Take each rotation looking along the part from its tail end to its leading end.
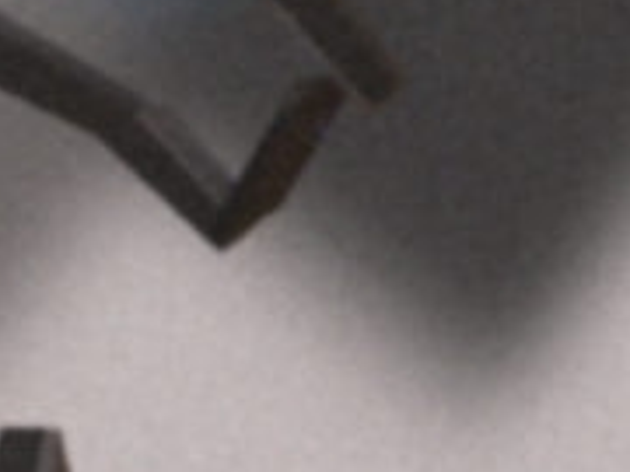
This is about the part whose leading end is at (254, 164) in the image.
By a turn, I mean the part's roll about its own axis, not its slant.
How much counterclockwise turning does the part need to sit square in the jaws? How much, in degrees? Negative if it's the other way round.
15.0

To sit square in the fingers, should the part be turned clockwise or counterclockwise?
Counterclockwise

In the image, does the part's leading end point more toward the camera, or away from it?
Toward
